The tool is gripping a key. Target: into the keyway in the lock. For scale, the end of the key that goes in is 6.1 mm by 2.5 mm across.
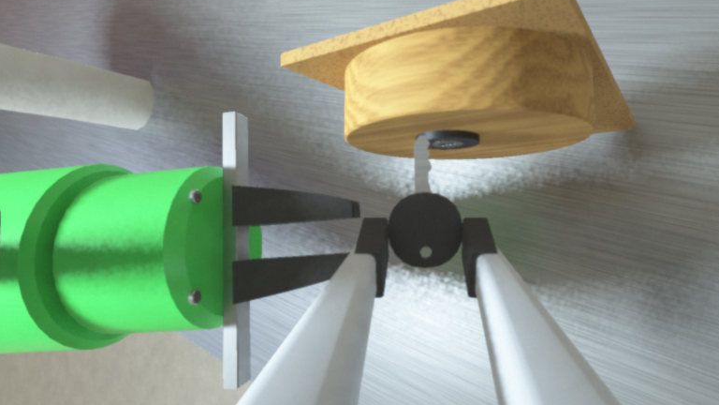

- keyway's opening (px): (447, 144)
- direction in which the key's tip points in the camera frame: [-0.03, -1.00, 0.06]
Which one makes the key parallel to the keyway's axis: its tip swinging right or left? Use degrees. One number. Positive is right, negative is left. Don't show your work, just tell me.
1
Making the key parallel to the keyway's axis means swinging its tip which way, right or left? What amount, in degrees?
right, 1°
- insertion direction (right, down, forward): [-0.01, -0.99, 0.15]
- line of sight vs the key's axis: 83°
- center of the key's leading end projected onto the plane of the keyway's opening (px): (422, 135)
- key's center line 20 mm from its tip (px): (424, 192)
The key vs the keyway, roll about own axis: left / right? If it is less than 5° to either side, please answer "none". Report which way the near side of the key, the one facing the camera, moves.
right
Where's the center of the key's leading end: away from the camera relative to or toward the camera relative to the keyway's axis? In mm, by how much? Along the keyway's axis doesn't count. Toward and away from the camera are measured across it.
toward, 17.6 mm
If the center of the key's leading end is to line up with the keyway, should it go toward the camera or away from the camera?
away
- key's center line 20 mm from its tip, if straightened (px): (422, 192)
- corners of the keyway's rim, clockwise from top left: (438, 144), (453, 142), (457, 143), (441, 145)
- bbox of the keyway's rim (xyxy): [438, 142, 457, 145]
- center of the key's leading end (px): (422, 135)
